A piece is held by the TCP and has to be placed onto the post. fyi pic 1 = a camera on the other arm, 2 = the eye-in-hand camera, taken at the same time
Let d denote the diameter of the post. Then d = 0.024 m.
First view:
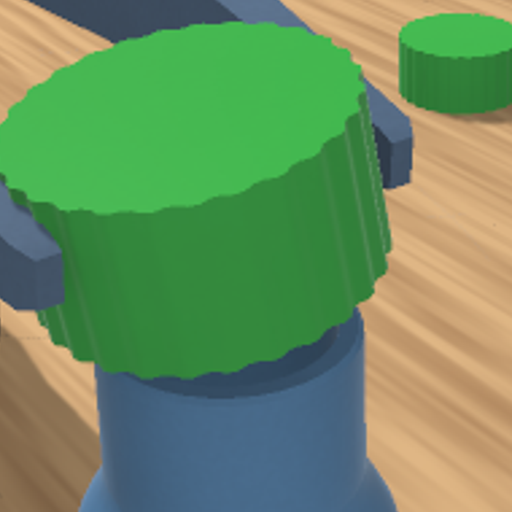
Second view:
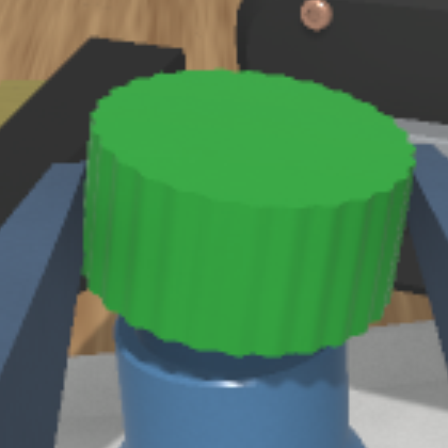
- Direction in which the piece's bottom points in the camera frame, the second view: [-0.11, 0.95, 0.30]
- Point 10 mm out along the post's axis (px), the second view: (224, 233)
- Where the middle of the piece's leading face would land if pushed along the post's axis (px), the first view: (213, 322)
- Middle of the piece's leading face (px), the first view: (210, 262)
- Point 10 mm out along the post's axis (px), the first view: (222, 221)
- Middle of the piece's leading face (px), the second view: (236, 270)
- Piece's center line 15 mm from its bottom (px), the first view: (176, 112)
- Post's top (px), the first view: (226, 323)
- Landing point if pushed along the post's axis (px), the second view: (239, 321)
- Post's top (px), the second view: (229, 318)
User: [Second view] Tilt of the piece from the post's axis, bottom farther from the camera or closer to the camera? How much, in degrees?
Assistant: Farther, 1 degree
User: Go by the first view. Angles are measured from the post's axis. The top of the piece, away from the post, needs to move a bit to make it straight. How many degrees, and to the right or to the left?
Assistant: 8° to the right
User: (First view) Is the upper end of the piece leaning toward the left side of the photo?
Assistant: Yes
